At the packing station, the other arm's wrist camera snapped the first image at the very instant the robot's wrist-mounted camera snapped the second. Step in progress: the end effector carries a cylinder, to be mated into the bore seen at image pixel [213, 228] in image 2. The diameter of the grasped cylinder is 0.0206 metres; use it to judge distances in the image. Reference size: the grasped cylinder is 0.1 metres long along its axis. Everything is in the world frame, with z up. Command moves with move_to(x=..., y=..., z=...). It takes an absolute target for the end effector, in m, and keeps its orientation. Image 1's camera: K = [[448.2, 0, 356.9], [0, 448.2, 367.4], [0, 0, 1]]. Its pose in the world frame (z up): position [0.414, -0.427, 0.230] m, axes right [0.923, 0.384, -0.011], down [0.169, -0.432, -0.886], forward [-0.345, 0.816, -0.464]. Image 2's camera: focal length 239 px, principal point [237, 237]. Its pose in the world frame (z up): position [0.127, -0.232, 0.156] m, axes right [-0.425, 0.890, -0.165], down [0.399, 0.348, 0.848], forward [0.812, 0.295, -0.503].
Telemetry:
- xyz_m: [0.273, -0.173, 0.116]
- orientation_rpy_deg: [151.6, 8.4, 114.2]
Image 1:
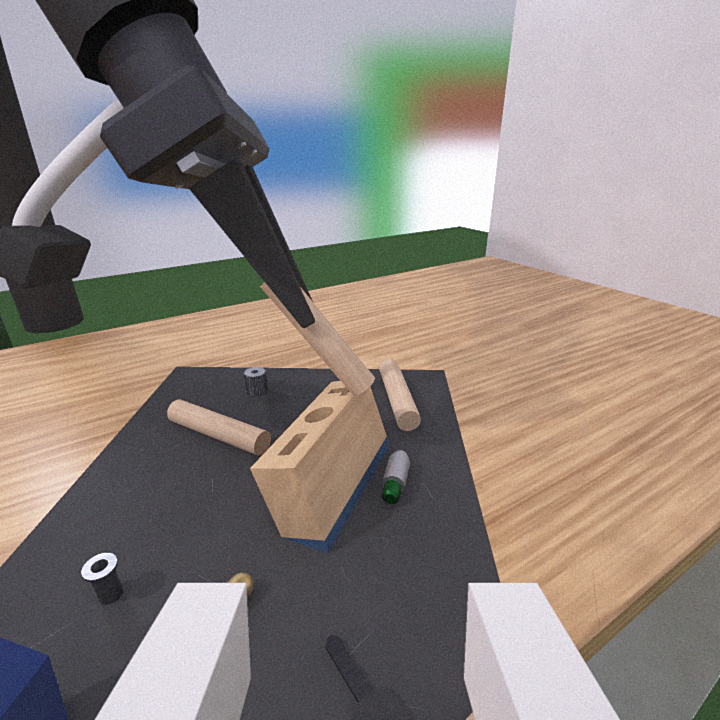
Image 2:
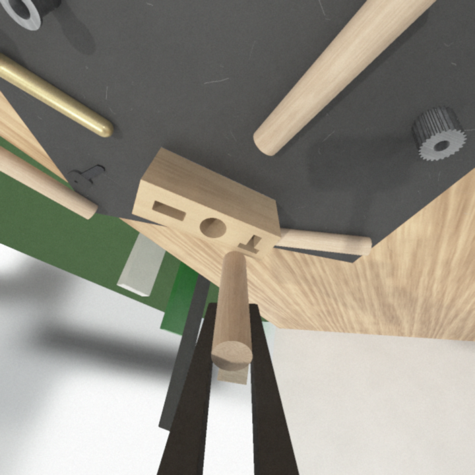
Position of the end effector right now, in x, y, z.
[0.273, -0.173, 0.116]
